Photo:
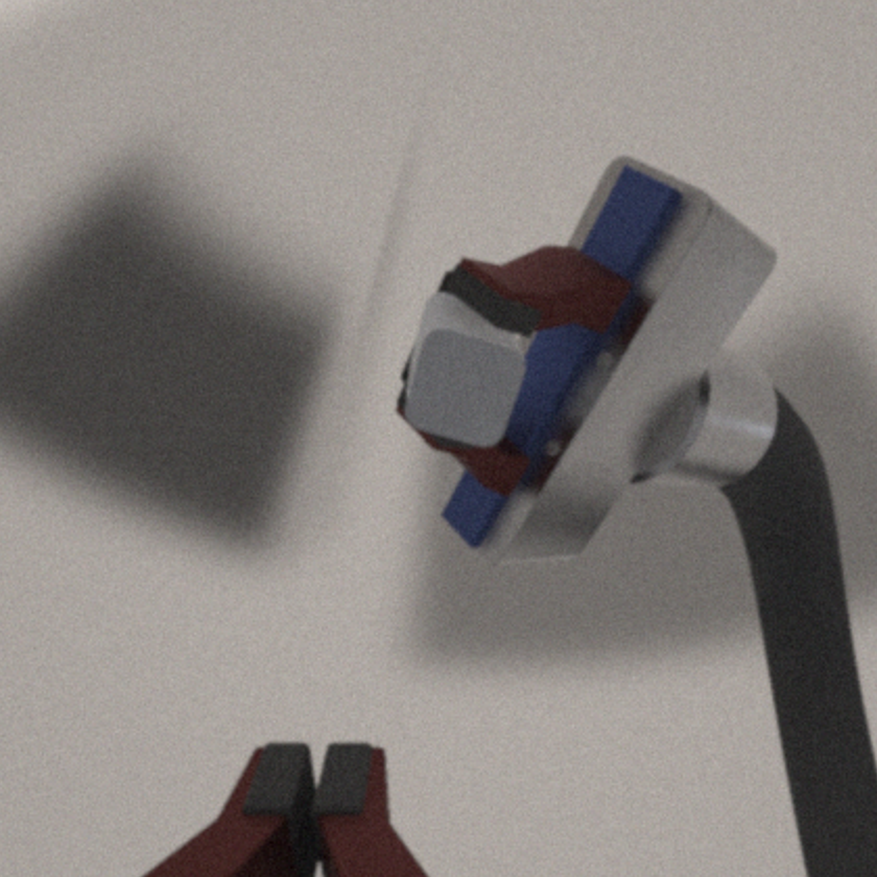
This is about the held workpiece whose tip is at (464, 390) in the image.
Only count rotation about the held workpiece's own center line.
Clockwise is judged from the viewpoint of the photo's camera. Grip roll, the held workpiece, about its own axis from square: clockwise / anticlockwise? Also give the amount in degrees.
Anticlockwise, 9°
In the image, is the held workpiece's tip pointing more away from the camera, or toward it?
Toward
